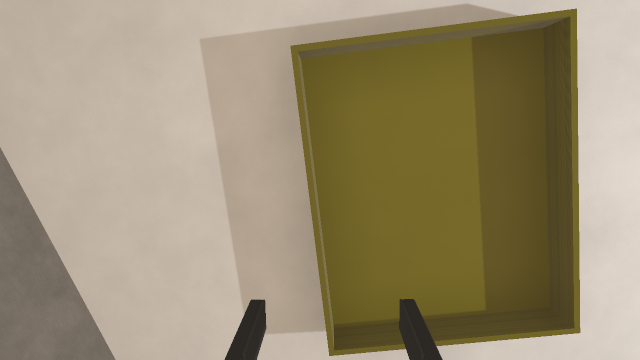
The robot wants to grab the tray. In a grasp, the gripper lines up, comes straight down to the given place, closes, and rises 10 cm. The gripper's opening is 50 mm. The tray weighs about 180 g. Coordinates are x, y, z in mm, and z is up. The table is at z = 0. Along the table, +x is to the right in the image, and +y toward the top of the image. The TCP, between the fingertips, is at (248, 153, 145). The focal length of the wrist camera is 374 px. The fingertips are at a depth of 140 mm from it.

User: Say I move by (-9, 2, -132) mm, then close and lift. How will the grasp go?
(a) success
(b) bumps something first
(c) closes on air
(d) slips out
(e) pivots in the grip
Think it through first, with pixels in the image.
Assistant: Open fingertips: (284, 217) and (353, 216)
Their height above the table: 14 mm
Way in: clear.
The fingers overlap it by 18 mm from their tips.
Width at the pads: 4 mm
Once gripped, the pads press on it head-on.
Weight: about 180 g
Center of mass: (433, 190), 86 mm horizontally from the middle of where it's gripped
The pads can hold that.
Answer: a
